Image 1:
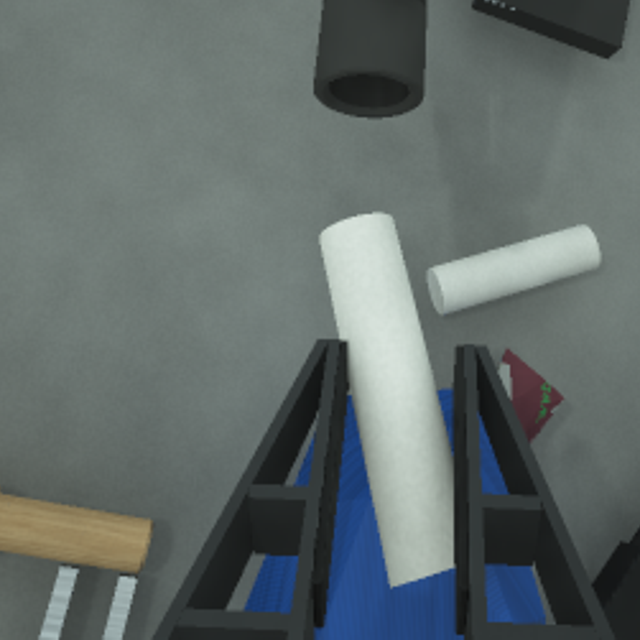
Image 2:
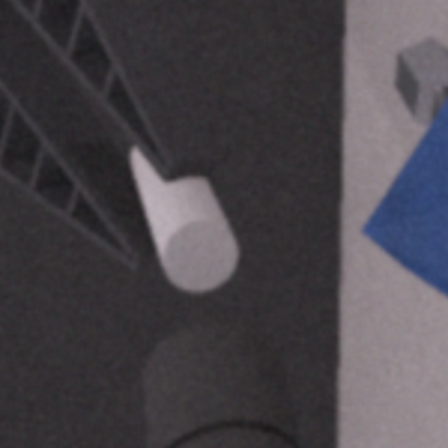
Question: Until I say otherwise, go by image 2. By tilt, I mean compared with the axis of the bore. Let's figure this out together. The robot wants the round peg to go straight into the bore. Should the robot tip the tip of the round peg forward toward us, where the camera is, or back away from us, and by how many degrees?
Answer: Back away from us, 16 degrees.

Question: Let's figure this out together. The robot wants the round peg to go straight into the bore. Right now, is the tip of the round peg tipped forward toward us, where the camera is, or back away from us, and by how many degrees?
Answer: Forward toward us, 16 degrees.

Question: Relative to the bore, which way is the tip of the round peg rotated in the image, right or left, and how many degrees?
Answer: Right, 6 degrees
